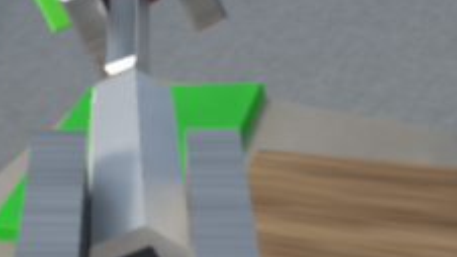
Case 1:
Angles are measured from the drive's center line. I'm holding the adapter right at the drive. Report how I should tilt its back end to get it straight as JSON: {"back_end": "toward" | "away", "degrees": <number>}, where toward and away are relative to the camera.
{"back_end": "away", "degrees": 4.3}
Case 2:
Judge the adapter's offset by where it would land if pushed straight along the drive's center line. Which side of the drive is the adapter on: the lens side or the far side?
the lens side
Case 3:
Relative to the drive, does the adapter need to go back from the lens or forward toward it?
Back from the lens, 2.3 mm.
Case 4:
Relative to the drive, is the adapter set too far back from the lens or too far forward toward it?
Too far forward toward the lens, 2.3 mm.
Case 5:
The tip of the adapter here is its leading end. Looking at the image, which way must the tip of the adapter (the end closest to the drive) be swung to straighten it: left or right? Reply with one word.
right
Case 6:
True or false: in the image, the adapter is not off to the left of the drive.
True
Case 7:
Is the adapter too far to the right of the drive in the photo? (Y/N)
Y
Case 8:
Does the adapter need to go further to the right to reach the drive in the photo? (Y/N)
N
